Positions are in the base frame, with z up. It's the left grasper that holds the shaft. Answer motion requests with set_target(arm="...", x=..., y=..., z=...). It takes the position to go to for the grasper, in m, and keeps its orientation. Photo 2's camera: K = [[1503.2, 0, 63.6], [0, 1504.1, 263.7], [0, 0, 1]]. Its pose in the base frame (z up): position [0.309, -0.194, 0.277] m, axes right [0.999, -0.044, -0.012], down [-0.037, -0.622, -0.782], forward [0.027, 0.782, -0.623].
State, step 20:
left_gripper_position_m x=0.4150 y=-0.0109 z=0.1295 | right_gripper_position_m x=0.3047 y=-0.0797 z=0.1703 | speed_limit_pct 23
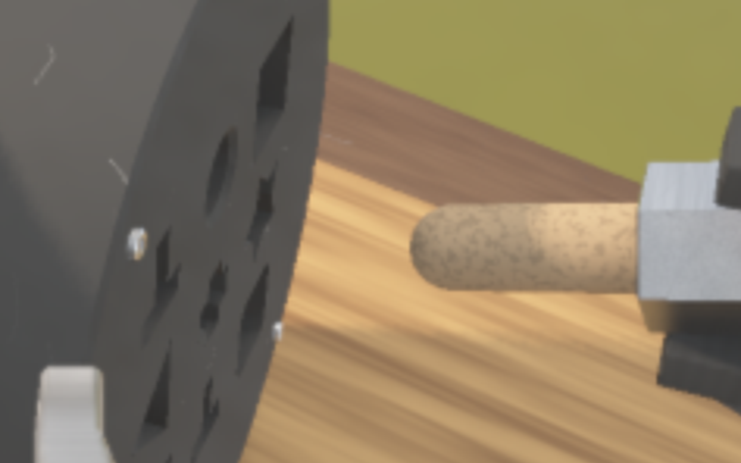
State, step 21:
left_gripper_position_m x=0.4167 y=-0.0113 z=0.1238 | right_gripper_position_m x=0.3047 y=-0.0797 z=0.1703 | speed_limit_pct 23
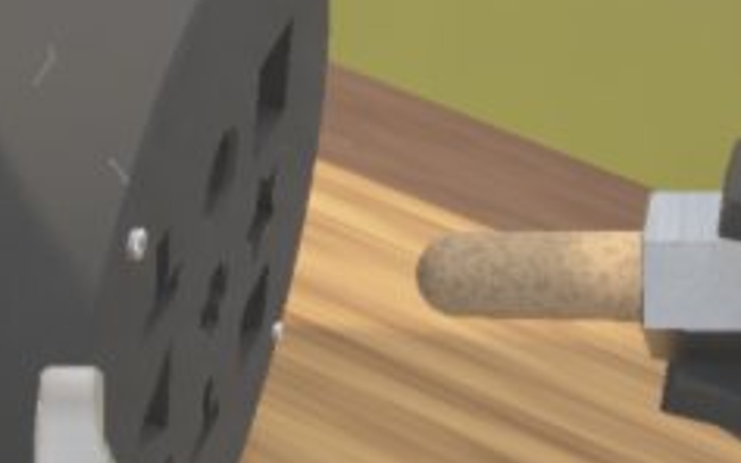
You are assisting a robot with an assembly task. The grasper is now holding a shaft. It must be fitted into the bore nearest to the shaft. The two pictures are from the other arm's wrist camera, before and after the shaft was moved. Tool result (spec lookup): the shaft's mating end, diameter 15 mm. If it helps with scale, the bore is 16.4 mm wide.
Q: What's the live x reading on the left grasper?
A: 0.4167
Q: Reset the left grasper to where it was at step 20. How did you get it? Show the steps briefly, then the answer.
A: Now at x=0.4167 y=-0.0113 z=0.1238
Move by x=-0.0017 y=0.0004 z=0.0057
x: 0.4167 - 0.0017 = 0.4150
y: -0.0113 + 0.0004 = -0.0109
z: 0.1238 + 0.0057 = 0.1295
Answer: set_target(arm="left", x=0.4150, y=-0.0109, z=0.1295)
